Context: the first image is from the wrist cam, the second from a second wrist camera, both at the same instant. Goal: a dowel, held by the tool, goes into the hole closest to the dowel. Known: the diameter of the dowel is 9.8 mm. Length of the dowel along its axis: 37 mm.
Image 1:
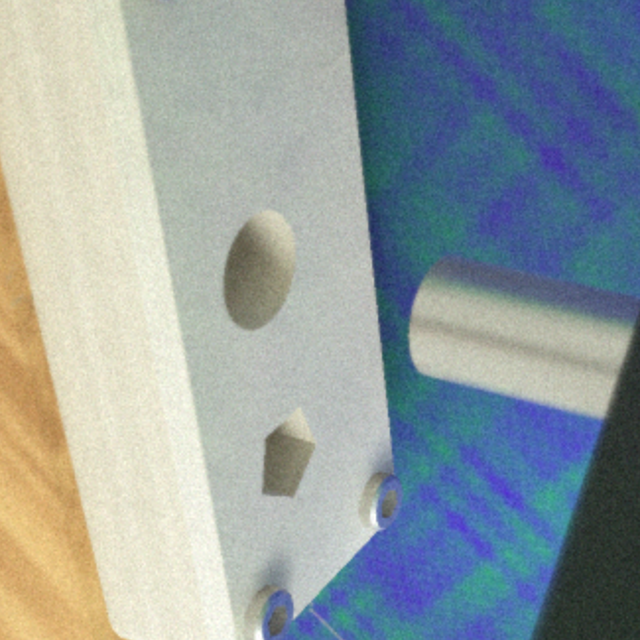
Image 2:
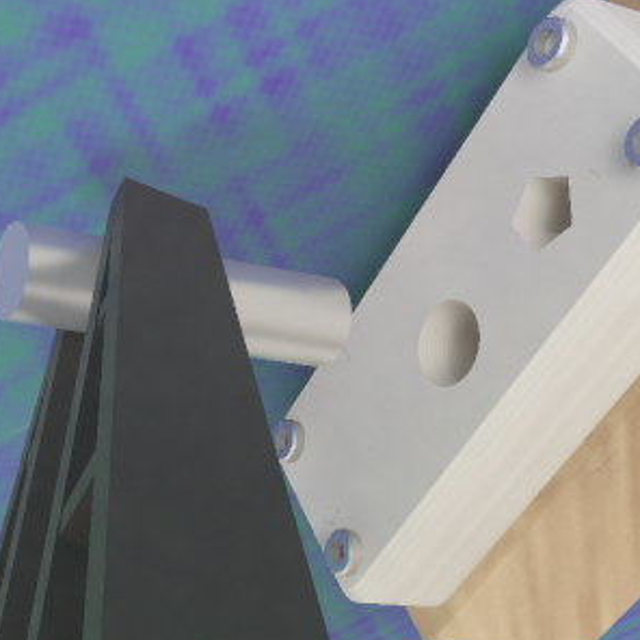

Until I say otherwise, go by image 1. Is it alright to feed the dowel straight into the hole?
Yes. It's lined up and straight, so push it straight in.

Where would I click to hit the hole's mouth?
[260, 271]

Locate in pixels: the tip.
[441, 315]

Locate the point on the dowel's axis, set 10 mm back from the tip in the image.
[553, 342]

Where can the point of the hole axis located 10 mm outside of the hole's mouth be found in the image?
[363, 296]

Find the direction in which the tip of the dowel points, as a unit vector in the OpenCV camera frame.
[-0.90, -0.24, 0.36]

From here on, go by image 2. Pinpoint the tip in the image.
[323, 322]

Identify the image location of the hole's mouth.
[448, 343]

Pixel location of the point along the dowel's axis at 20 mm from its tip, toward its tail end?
[162, 296]

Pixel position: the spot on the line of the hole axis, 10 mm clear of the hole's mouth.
[377, 331]

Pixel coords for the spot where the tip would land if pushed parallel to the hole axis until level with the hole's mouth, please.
[448, 343]

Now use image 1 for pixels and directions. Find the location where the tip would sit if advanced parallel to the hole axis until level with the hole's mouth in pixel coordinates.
[260, 271]
